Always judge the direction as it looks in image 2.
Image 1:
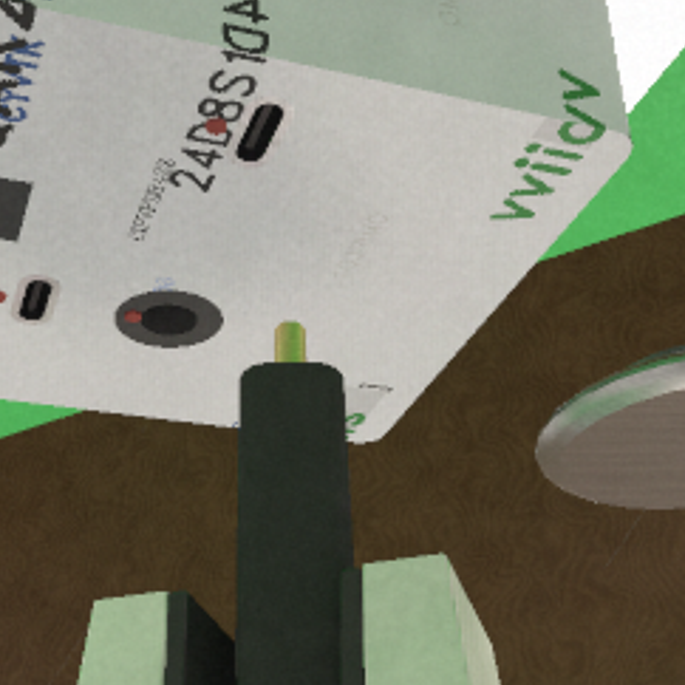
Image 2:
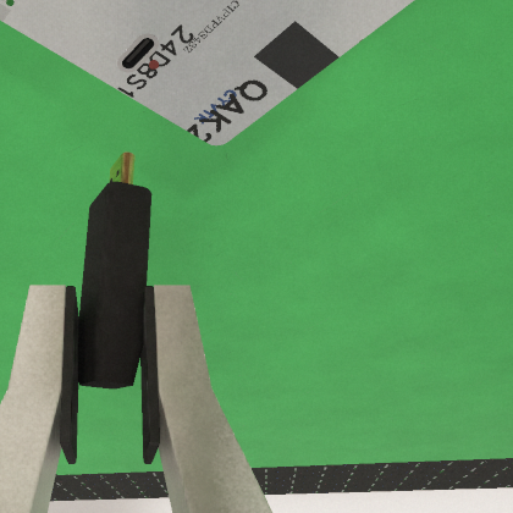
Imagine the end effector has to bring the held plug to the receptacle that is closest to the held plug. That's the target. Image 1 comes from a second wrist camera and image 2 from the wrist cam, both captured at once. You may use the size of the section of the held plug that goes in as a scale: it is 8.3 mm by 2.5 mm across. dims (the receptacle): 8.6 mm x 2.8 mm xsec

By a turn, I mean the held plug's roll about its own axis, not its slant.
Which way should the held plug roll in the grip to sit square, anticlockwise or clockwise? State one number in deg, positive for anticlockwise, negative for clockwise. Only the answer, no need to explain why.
+18.0

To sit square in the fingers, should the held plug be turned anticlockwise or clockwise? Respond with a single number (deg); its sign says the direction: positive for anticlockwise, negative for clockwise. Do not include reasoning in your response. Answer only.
+18.0
